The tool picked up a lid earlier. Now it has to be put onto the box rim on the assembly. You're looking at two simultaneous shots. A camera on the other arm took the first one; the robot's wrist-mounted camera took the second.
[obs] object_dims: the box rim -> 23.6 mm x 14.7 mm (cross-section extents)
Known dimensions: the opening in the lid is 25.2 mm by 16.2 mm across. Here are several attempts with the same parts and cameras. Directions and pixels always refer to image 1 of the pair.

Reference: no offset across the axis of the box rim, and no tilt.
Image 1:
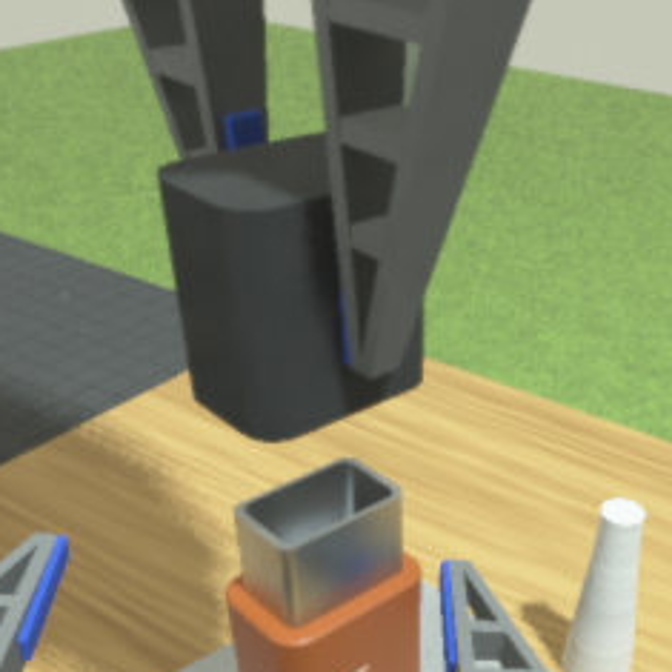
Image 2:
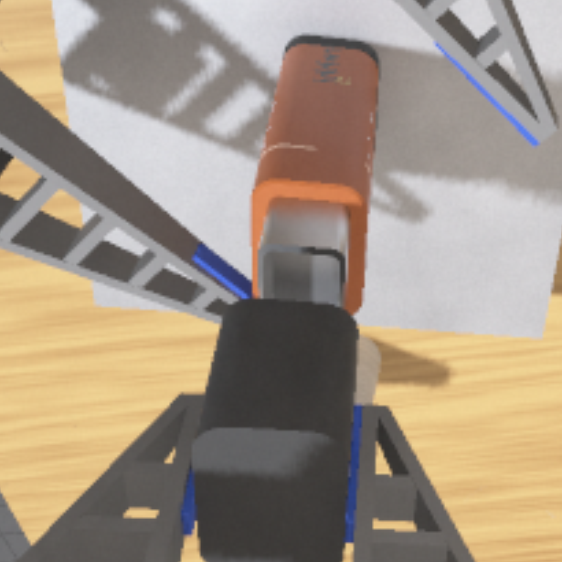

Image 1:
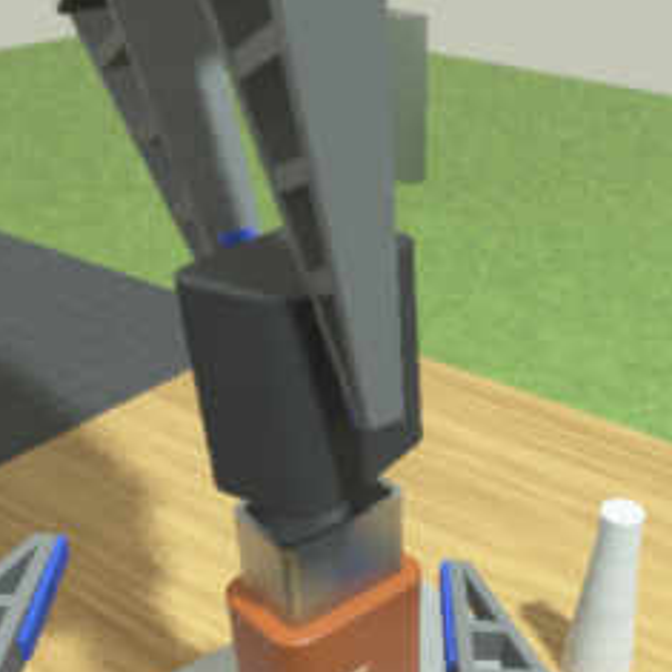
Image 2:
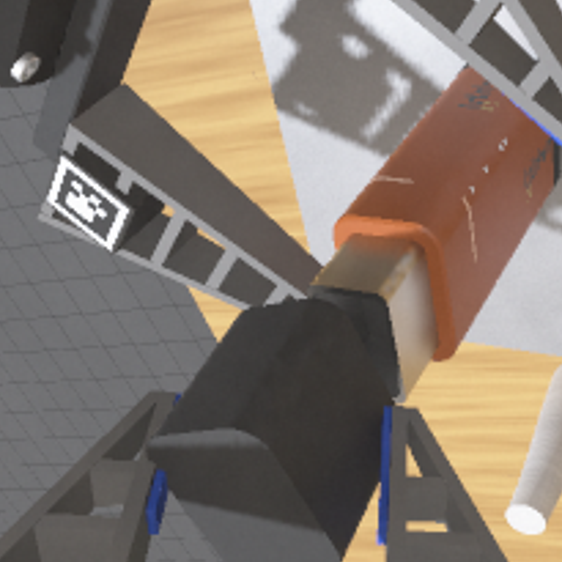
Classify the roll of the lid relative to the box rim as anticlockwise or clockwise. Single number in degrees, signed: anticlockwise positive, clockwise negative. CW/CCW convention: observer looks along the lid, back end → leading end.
16
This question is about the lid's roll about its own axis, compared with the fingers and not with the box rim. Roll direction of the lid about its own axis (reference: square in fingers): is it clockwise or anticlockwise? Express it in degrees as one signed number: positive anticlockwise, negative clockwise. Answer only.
29
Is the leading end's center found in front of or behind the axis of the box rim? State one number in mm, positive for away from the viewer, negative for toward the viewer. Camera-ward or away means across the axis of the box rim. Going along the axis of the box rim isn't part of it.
-1.9
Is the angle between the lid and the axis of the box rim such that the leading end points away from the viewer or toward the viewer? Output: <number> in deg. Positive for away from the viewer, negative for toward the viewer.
-4
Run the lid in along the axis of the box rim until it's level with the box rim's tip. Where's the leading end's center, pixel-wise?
(325, 507)

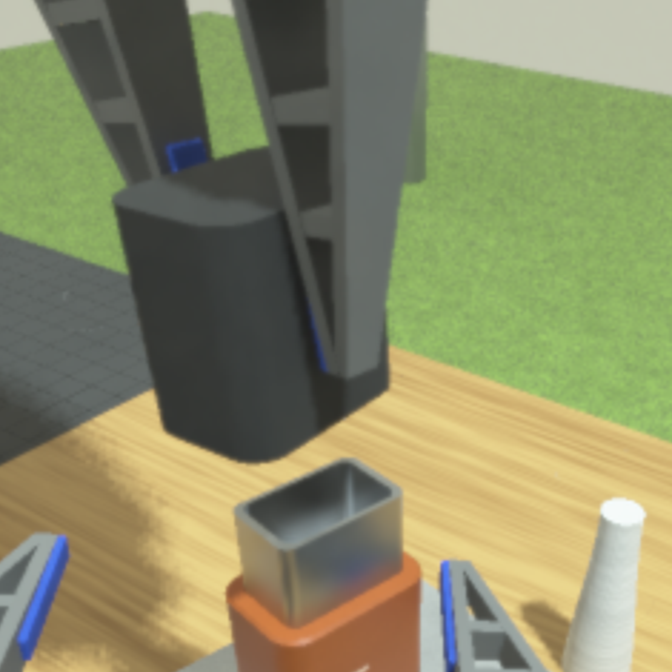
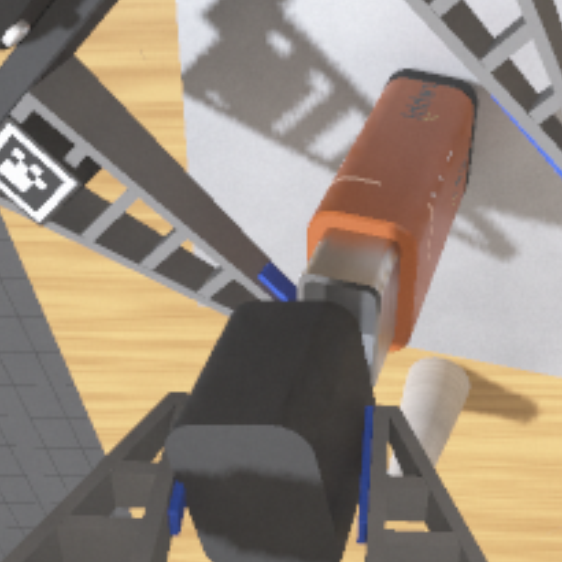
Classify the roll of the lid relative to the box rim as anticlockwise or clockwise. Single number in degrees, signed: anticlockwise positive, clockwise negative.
12
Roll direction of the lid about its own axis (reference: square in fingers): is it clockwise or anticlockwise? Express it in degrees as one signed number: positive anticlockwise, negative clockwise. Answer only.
12
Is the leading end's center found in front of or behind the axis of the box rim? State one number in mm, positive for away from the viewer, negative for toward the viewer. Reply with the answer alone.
-3.0
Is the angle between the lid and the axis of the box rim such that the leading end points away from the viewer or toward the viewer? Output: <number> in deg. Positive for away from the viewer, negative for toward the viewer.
-2
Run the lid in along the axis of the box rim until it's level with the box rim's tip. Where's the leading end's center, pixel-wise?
(291, 513)

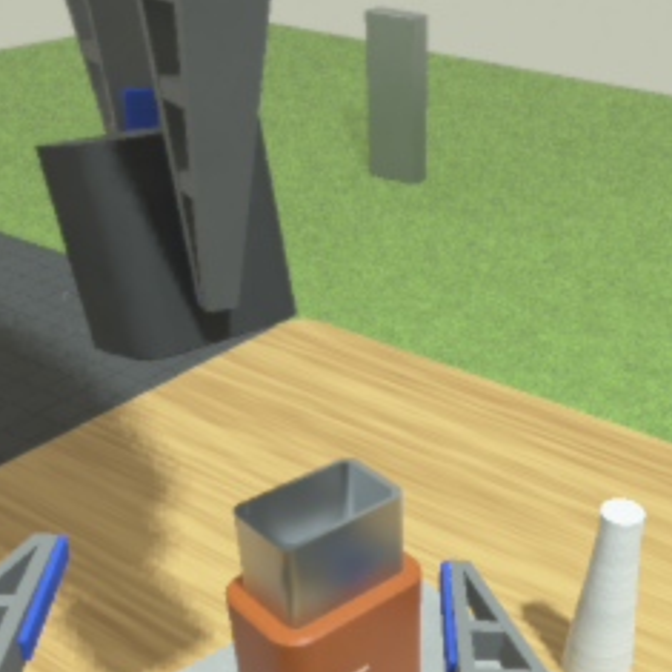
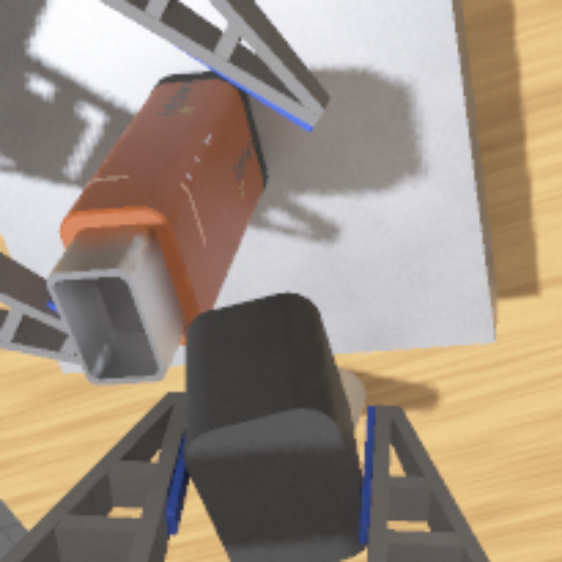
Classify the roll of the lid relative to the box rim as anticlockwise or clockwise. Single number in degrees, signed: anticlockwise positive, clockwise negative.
3
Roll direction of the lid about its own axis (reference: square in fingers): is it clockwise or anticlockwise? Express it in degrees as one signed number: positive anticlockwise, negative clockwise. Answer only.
16
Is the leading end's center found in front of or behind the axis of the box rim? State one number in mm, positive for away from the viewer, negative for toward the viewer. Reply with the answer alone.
27.9
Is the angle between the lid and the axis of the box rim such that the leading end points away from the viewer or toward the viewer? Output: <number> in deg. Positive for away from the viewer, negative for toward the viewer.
-12
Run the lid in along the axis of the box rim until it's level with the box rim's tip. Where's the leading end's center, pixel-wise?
(211, 417)
